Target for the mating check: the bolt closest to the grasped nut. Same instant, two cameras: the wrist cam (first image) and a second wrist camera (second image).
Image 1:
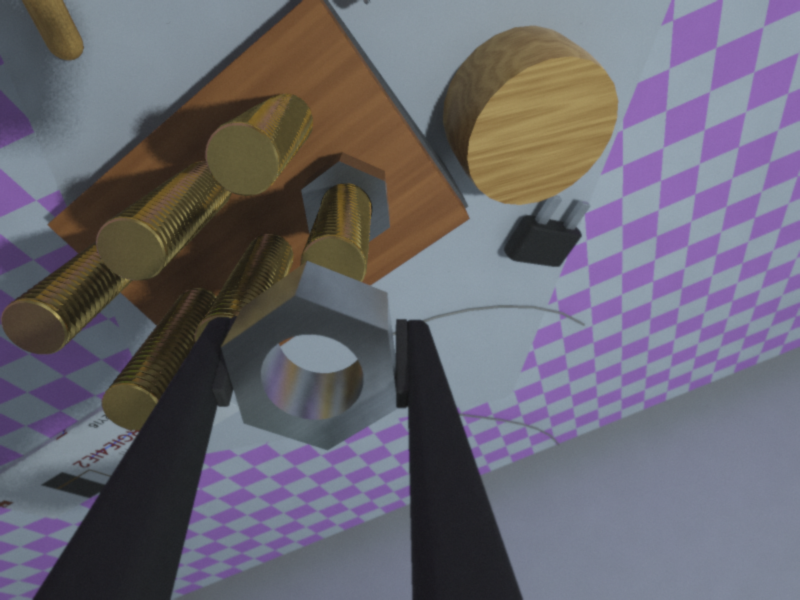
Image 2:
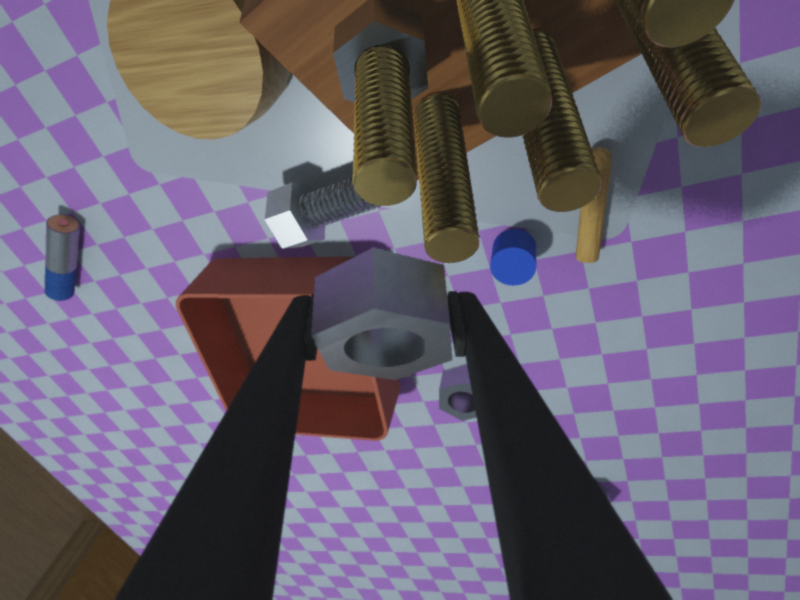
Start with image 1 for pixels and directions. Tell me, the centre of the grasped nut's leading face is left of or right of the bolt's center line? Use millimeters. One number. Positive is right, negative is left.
1
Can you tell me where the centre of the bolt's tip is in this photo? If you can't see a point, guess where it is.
(333, 267)
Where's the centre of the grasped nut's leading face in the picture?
(321, 335)
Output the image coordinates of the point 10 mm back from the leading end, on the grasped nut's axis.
(316, 359)
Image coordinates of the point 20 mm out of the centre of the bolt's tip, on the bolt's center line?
(325, 298)
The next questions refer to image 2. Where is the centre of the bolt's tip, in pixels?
(385, 184)
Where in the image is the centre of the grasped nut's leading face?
(384, 290)
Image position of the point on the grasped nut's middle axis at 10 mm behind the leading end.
(384, 323)
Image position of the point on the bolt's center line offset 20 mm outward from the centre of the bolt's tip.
(386, 235)
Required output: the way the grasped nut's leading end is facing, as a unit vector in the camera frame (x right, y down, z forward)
[-0.03, -0.84, 0.54]
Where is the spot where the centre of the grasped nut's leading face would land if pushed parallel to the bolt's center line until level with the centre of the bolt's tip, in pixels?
(382, 184)
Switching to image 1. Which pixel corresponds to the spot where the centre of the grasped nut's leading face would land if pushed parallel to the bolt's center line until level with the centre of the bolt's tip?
(336, 267)
